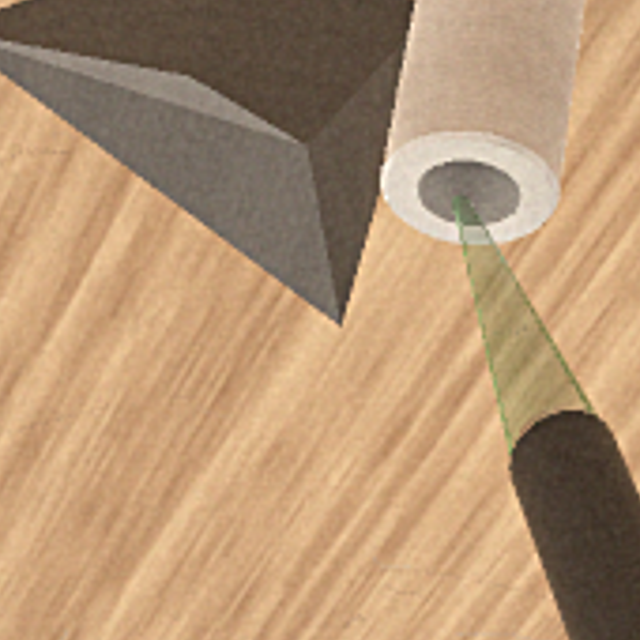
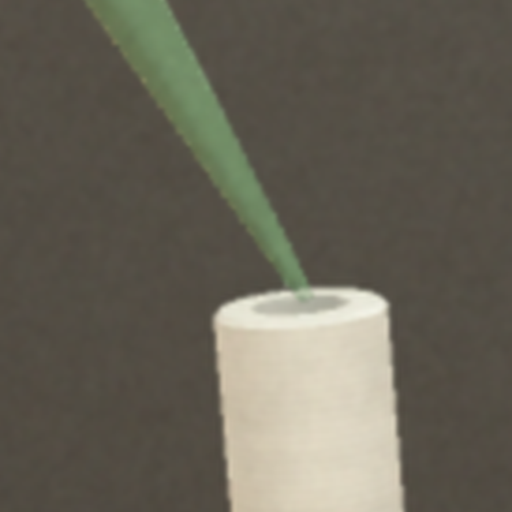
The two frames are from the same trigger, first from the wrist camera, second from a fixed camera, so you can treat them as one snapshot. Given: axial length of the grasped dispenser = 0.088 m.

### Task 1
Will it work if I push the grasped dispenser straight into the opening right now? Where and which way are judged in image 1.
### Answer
Not yet. Tilt the grasped dispenser's tail end 15° left and 26° to the far side, pivoting on its tip. Then slide it straight in.
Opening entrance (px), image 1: (469, 193)
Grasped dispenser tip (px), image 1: (460, 201)
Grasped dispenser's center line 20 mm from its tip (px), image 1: (524, 362)
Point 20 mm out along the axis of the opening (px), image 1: (425, 459)
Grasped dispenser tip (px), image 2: (307, 299)
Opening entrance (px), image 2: (300, 305)
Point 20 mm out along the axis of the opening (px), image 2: (276, 14)
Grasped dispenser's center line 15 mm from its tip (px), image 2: (194, 111)
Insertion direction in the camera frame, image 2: [0.05, 0.98, 0.21]
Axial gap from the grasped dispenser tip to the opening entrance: 0.4 mm
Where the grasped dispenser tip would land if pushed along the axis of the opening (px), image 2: (307, 305)
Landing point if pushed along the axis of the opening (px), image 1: (461, 196)
